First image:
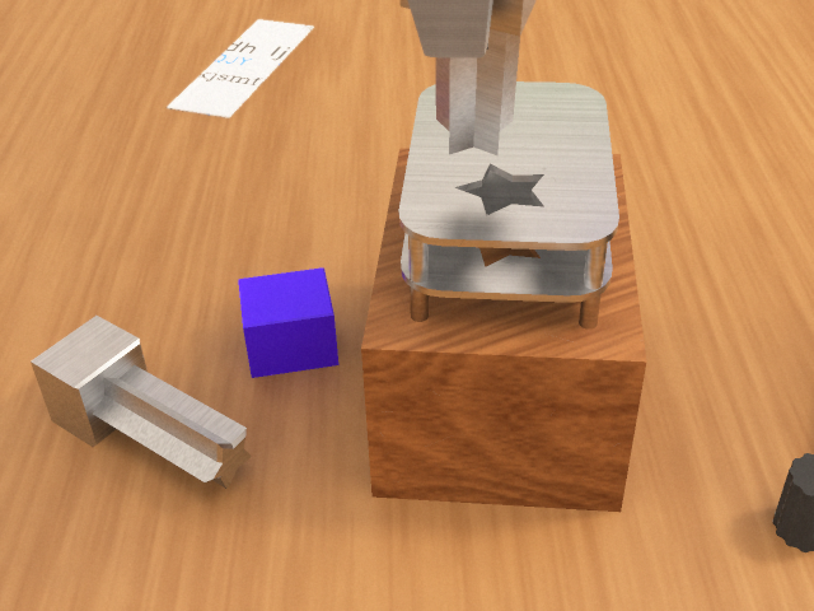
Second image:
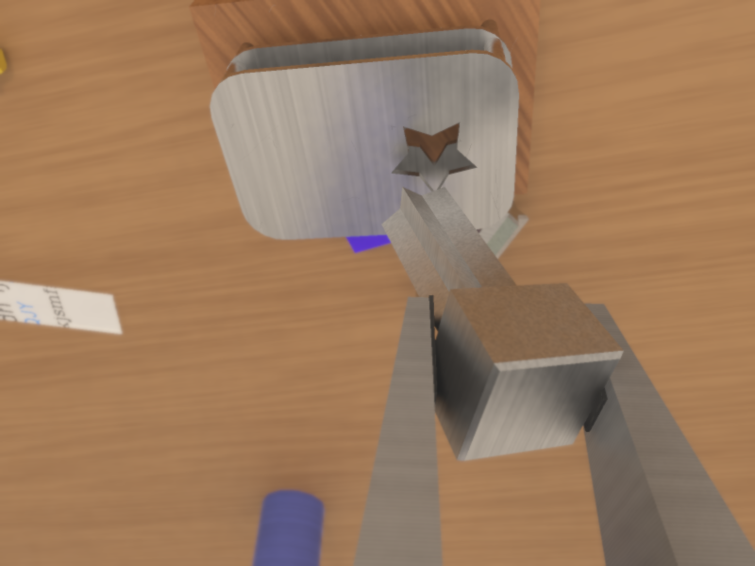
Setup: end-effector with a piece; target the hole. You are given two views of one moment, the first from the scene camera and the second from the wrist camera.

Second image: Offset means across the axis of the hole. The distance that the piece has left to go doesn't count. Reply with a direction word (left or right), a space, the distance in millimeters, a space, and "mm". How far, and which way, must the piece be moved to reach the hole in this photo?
right 4.8 mm
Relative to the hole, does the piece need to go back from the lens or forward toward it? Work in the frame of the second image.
Forward toward the lens, 8.7 mm.
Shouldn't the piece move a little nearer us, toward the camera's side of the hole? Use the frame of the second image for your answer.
Yes
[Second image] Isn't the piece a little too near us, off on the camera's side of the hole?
No
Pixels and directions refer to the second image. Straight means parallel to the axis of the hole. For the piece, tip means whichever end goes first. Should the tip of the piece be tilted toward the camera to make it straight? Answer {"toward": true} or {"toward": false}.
{"toward": true}
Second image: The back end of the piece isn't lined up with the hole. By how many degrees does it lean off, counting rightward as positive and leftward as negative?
+19°
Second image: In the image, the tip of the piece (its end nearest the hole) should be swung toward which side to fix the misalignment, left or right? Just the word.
right
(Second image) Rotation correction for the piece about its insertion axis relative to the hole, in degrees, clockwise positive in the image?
-16
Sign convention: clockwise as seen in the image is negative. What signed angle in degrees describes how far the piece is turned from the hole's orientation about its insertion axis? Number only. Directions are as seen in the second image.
-16
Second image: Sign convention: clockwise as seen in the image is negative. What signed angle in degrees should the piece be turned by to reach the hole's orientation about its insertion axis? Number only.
16
